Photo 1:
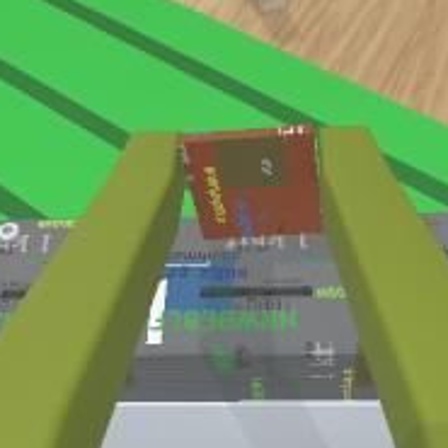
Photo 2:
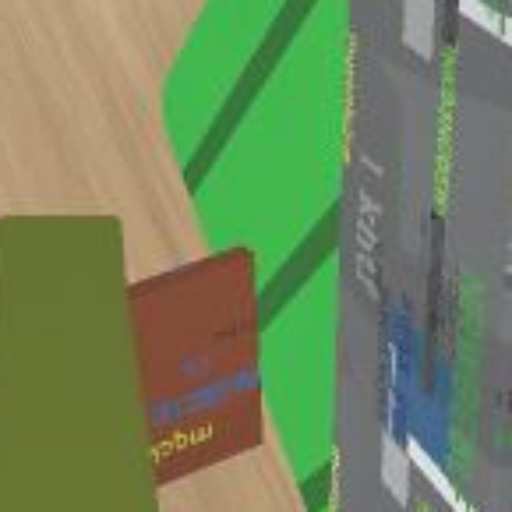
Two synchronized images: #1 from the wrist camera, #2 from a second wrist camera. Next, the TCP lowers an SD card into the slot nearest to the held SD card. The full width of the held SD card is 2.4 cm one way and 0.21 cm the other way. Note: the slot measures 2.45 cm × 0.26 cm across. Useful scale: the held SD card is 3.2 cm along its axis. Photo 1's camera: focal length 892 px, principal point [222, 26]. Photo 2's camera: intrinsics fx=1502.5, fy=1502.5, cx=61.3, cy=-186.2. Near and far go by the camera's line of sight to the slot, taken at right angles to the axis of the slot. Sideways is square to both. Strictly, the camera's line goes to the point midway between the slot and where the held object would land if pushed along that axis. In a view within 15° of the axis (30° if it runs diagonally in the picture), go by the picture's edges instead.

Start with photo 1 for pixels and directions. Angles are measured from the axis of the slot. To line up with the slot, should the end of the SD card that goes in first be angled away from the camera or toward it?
toward
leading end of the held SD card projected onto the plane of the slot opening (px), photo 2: [441, 293]
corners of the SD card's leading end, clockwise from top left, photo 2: [245, 243], [255, 253], [264, 443], [254, 431]
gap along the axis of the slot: 2.32 cm
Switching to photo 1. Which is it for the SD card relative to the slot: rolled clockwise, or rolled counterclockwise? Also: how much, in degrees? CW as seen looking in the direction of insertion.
counterclockwise, 0.9°
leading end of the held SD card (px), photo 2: [254, 345]
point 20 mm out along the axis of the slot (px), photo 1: [250, 236]
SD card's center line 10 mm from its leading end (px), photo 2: [172, 377]
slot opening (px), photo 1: [255, 291]
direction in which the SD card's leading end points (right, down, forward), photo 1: [0.13, 0.71, 0.69]
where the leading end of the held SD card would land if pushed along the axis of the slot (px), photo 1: [268, 297]
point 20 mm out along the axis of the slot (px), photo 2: [275, 351]
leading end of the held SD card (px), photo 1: [263, 232]
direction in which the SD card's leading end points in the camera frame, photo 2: [0.91, -0.20, 0.37]
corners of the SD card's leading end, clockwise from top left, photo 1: [204, 231], [322, 224], [323, 233], [203, 240]
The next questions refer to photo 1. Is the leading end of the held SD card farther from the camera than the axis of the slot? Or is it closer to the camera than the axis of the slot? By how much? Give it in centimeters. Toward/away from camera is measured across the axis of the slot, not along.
closer, 0.16 cm
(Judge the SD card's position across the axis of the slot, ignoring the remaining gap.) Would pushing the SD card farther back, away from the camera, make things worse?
No
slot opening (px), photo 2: [432, 306]
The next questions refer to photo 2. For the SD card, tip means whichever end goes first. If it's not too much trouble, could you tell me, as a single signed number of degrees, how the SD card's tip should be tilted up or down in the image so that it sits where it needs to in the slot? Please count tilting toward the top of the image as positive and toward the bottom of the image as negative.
-4.8°
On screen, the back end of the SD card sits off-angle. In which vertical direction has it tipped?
Down
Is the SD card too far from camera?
No
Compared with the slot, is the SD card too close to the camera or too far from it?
Too close
